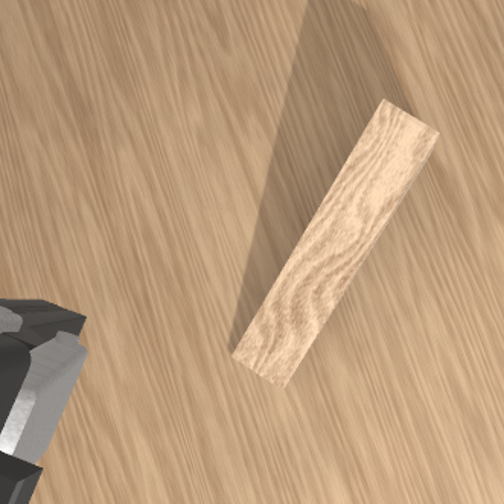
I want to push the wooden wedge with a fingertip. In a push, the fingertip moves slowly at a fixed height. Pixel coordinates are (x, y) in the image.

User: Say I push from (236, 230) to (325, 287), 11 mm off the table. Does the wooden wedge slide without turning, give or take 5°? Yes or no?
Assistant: No

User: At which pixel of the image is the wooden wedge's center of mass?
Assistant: (355, 215)

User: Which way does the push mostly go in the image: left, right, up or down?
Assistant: right
